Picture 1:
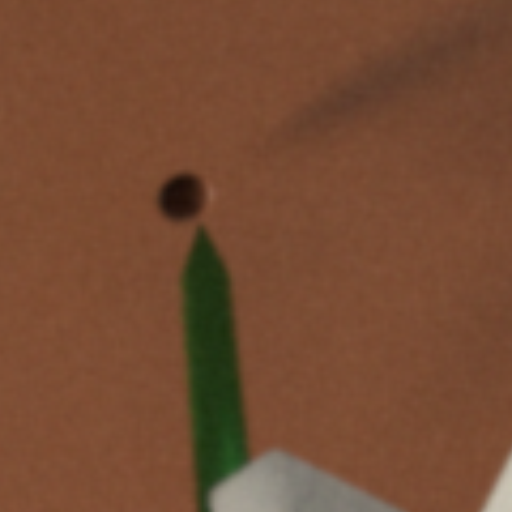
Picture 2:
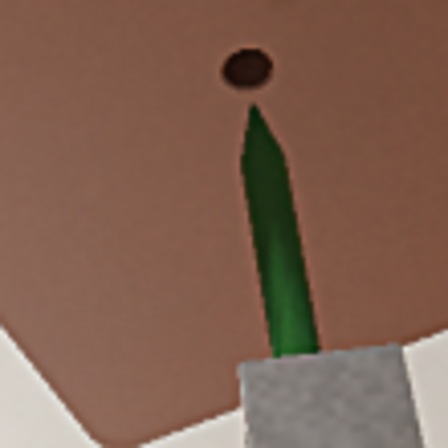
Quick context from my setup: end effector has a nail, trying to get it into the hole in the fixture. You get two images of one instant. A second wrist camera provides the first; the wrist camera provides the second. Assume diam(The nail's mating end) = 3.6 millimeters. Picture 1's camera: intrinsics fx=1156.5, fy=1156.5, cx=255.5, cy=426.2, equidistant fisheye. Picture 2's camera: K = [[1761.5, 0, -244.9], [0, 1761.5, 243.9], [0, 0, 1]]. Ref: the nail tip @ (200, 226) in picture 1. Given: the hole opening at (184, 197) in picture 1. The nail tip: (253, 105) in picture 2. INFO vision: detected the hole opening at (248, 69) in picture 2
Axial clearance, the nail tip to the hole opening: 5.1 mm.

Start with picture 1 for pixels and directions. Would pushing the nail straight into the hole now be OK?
No. Tilt the nail's tail end 12° right and 16° toward the top of the picture, pivoting on its leading end. Then guide it straight in.
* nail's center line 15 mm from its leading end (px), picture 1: (214, 385)
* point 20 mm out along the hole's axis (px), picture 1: (268, 329)
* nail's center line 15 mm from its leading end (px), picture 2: (281, 264)
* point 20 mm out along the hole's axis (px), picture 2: (276, 219)
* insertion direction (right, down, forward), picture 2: [0.11, -0.63, 0.77]
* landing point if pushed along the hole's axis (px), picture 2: (246, 70)
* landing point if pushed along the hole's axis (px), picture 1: (182, 198)
